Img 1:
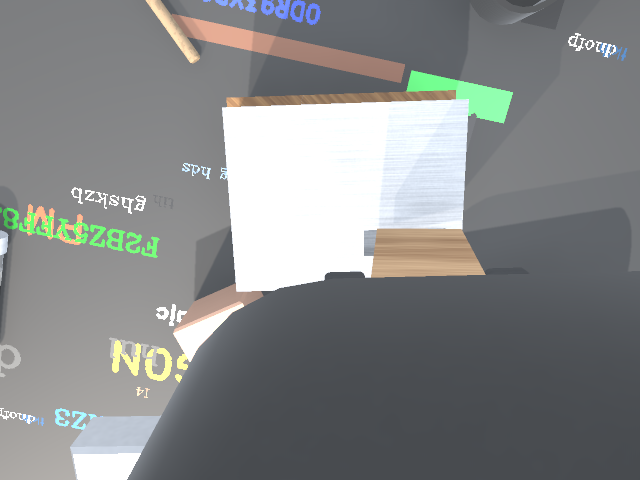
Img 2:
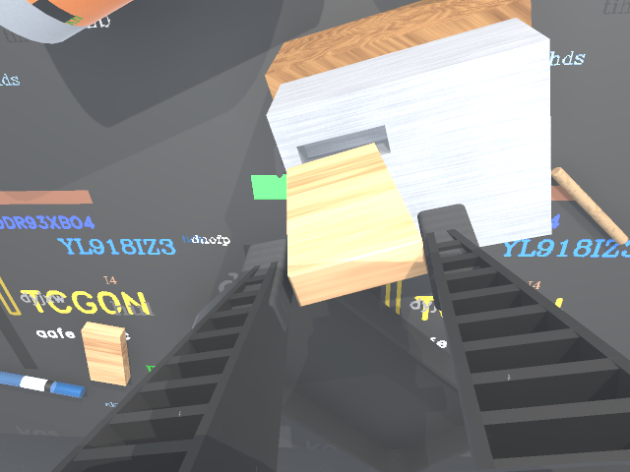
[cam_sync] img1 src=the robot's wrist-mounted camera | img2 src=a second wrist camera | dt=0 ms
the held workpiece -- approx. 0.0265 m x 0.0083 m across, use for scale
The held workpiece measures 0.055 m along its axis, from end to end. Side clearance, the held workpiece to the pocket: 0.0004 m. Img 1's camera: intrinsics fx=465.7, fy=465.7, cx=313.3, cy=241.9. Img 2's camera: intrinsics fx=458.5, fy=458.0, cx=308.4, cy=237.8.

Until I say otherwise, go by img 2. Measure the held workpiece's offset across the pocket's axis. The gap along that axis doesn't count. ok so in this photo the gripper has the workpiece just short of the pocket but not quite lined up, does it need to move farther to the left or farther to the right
farther to the right

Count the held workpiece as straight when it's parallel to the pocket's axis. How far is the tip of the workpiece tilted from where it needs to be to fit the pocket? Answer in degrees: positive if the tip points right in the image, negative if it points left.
-7°

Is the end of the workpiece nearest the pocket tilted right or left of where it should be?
left

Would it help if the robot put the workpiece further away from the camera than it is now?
No

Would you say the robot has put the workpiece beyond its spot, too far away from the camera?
Yes

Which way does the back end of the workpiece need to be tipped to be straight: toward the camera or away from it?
The back end needs to be tipped away from the camera.
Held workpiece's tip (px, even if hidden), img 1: (418, 240)
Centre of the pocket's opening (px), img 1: (404, 242)
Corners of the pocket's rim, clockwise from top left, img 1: (364, 230), (445, 228), (444, 254), (364, 256)
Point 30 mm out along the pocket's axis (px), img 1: (422, 270)
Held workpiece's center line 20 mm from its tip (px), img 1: (421, 260)
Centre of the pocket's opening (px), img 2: (343, 149)
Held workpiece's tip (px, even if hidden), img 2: (333, 168)
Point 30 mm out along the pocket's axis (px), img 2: (340, 199)
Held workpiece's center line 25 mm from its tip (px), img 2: (342, 206)
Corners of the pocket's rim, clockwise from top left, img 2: (296, 146), (384, 124), (390, 152), (305, 172)
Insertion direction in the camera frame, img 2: [0.09, -0.57, 0.82]
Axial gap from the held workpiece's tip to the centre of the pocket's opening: 7 mm
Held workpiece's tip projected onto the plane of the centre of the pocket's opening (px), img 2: (334, 158)
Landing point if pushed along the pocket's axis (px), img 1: (414, 235)
